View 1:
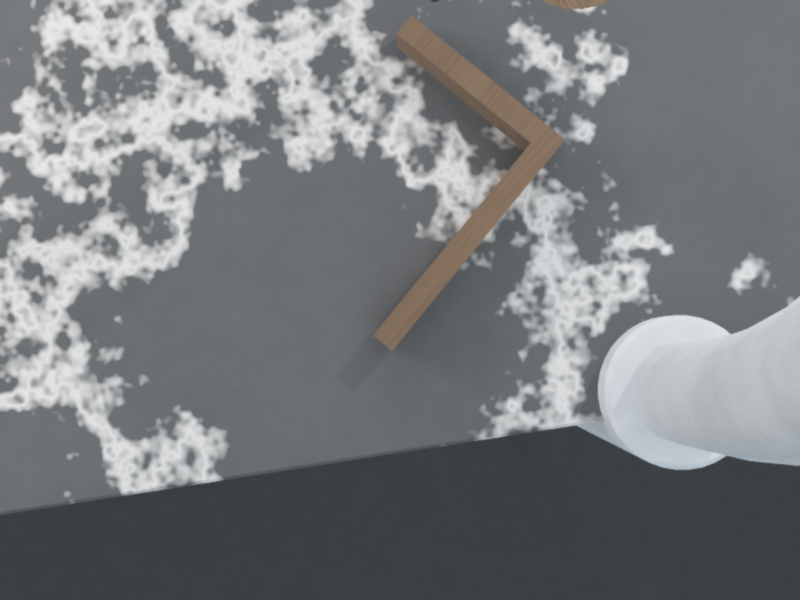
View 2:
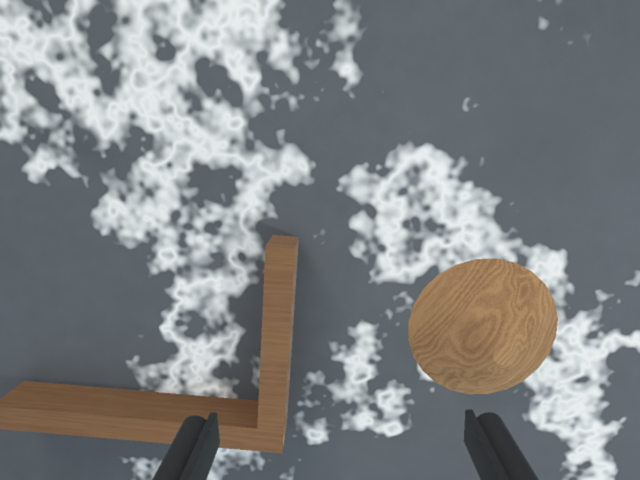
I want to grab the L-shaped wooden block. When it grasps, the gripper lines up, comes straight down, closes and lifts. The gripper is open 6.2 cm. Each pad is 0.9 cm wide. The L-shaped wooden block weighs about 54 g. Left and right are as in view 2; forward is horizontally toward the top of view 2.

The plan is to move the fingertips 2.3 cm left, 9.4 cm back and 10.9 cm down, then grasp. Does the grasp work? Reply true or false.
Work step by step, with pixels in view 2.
Open fingertips: (240, 440) and (349, 439)
Their height above the table: 1.4 cm
Way in: a finger hits the L-shaped wooden block at (235, 448).
Answer: false

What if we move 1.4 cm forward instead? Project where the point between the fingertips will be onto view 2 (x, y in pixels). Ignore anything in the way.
(340, 376)

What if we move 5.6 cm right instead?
(563, 430)
